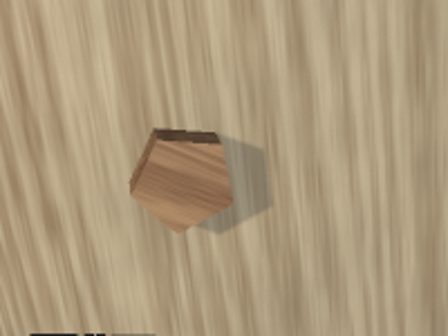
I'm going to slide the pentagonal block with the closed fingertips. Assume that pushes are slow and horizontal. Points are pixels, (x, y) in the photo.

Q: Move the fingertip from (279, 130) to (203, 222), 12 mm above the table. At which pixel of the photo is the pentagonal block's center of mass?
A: (181, 177)

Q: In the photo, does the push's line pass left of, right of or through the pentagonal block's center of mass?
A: Right of it

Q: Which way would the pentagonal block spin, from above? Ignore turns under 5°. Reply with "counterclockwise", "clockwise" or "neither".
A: clockwise
